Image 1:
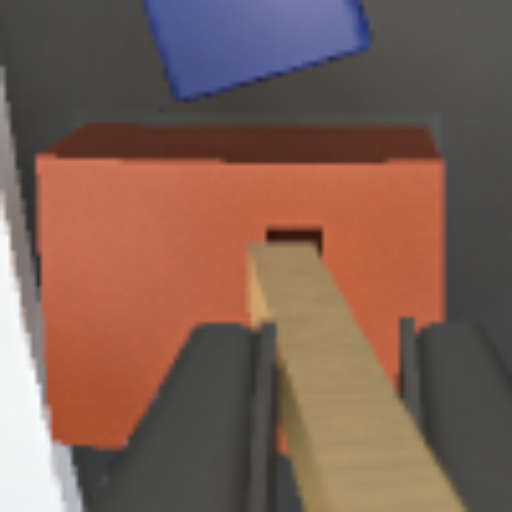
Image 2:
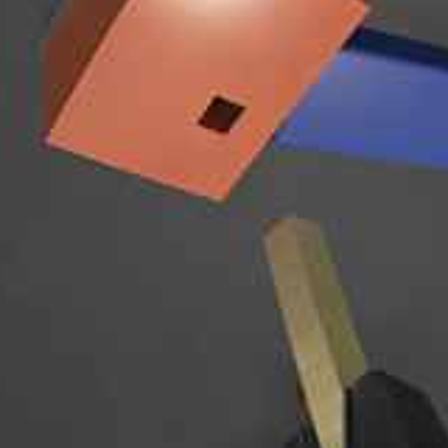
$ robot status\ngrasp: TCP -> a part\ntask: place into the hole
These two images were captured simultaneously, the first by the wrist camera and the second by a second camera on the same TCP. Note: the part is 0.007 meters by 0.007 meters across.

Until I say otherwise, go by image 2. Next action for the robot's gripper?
Tilt the part's rear end 7° right and 5° toward the camera, pivoting on its tip. Move the part 4 mm left and 4 mm toward the camera. Then push it straight in.
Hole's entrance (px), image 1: (293,255)
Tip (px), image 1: (280,274)
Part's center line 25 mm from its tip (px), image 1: (309,347)
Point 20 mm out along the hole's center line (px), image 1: (287,297)
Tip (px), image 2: (291,231)
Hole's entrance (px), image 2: (221,116)
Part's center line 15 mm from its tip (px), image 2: (313,307)
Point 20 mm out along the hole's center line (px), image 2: (248,184)
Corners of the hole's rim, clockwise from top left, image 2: (216,96), (246,108), (226,135), (196,124)
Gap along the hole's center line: 30 mm
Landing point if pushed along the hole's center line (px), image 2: (244,124)
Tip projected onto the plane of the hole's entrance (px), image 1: (291,214)
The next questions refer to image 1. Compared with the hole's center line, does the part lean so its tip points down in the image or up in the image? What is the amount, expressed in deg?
0°
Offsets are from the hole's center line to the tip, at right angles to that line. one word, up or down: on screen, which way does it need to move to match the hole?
down
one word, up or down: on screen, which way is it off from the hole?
up
